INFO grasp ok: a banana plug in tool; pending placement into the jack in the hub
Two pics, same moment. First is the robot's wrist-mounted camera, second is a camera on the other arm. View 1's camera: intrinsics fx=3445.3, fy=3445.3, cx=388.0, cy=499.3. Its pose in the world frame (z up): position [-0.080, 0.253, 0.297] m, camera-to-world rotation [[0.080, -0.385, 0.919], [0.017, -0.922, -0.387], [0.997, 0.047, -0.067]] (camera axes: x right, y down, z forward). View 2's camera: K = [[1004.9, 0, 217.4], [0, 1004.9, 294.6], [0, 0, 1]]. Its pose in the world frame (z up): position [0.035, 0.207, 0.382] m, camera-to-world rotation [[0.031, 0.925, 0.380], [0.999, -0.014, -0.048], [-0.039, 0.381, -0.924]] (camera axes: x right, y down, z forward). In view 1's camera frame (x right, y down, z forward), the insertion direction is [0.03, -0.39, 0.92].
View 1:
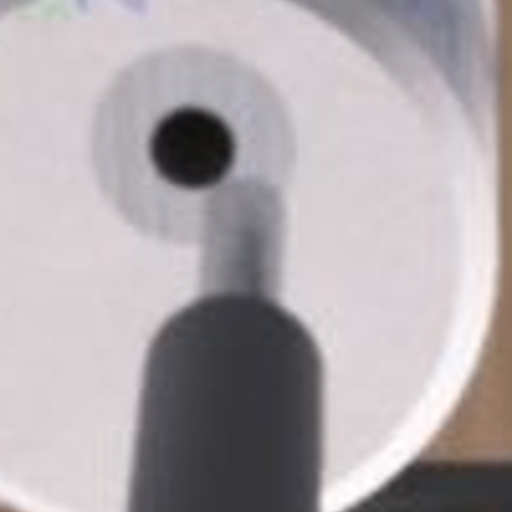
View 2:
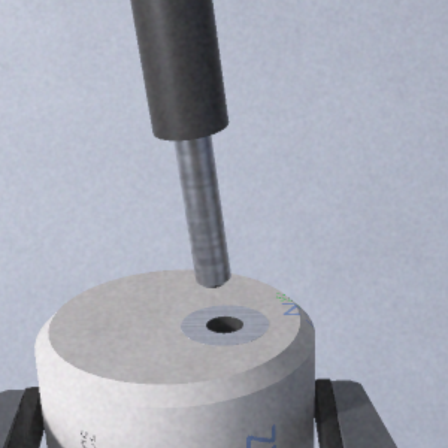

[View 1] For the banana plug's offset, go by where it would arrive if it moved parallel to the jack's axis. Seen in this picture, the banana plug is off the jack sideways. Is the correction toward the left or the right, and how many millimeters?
Toward the left, 3.2 mm

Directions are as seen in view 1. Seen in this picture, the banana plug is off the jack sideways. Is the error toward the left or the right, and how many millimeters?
Toward the right, 3.2 mm

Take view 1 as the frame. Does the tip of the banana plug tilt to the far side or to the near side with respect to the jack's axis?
near side

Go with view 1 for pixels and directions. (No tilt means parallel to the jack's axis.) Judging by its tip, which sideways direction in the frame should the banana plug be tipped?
Right

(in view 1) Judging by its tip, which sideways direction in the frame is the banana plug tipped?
Left
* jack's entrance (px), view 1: (192, 148)
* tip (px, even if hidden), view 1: (245, 209)
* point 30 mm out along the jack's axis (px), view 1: (136, 358)
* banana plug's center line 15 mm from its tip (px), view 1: (236, 345)
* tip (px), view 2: (214, 282)
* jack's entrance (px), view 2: (224, 325)
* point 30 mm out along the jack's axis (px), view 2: (216, 68)
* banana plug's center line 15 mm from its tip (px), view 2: (194, 155)
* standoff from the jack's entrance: 6.9 mm
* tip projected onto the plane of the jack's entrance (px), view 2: (216, 337)
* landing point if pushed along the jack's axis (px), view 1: (254, 166)

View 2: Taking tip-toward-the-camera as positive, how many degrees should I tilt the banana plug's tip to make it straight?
2 degrees

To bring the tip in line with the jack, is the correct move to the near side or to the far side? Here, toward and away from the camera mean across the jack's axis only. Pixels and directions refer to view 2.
far side

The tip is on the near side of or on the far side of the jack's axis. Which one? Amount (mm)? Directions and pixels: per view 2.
near side, 3.0 mm
